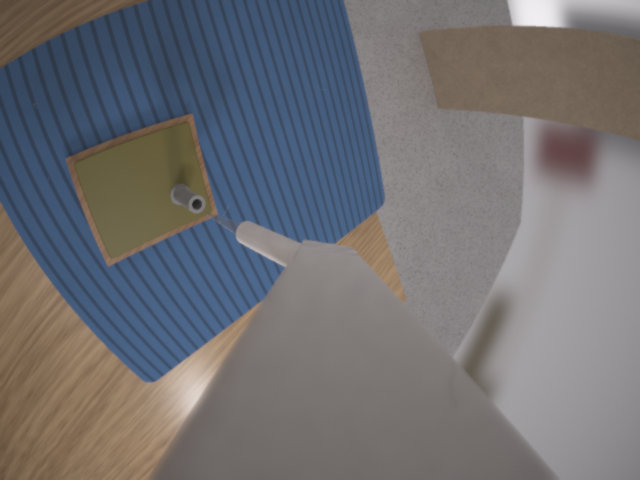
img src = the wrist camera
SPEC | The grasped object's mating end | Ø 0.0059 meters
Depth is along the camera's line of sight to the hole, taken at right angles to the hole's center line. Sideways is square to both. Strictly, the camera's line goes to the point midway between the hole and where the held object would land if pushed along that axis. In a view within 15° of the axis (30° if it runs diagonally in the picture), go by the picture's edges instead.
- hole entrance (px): (197, 204)
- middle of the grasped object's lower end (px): (205, 212)
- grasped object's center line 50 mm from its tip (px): (264, 241)
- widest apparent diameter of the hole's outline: 11 px
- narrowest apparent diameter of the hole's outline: 10 px
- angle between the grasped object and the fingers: 49°
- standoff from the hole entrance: 23 mm
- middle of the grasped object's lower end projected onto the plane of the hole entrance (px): (192, 204)
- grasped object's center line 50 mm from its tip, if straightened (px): (252, 240)

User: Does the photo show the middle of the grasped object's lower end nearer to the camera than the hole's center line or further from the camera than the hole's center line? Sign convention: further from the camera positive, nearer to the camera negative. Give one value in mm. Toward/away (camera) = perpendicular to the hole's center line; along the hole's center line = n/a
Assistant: -3

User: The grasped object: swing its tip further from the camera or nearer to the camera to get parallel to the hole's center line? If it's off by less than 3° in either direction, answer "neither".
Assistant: further
